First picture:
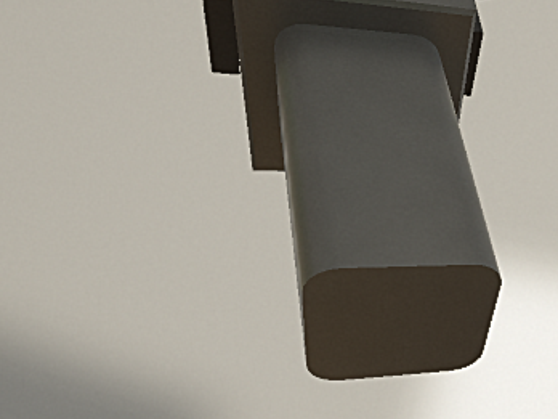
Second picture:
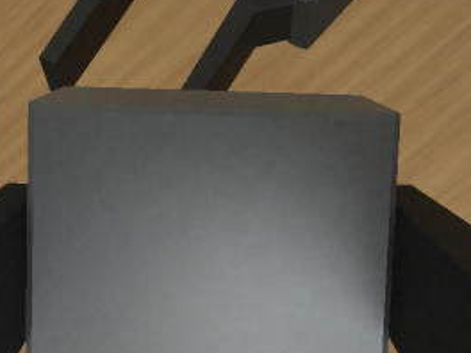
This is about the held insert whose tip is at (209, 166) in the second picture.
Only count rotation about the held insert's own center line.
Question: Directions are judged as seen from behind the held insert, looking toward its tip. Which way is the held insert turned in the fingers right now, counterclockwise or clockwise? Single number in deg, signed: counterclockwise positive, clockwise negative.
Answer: -2
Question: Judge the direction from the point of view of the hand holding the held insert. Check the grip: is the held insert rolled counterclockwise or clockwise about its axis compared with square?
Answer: clockwise
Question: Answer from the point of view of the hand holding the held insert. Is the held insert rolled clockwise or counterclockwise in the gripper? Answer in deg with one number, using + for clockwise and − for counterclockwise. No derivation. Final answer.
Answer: +2
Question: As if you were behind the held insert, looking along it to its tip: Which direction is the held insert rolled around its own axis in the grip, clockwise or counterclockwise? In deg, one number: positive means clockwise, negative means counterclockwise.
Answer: +2
